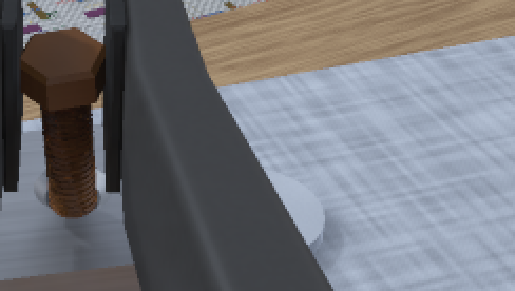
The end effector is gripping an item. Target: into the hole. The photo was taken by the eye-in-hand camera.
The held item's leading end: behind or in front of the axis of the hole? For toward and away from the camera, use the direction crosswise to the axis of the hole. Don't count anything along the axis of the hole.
in front
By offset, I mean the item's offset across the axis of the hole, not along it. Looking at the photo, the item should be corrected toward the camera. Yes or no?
No
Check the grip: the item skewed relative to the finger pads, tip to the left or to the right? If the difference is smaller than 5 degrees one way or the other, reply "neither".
neither
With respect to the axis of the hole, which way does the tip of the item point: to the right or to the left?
right
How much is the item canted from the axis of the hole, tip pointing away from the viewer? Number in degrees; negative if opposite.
7
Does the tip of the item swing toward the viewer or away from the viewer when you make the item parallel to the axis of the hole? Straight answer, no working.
toward
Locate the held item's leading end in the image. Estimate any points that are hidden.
(73, 202)
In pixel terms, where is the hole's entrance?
(73, 188)
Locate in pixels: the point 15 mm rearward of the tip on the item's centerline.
(66, 108)
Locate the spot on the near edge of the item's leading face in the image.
(73, 219)
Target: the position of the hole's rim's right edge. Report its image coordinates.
(101, 188)
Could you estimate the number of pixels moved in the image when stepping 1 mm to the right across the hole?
7.9
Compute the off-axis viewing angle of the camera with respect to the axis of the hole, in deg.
53
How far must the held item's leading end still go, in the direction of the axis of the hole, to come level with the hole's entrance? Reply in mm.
1.9 mm
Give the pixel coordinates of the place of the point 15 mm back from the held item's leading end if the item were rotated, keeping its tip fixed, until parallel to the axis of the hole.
(74, 98)
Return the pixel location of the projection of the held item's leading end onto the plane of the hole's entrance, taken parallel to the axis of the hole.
(73, 214)
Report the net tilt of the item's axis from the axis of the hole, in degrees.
8
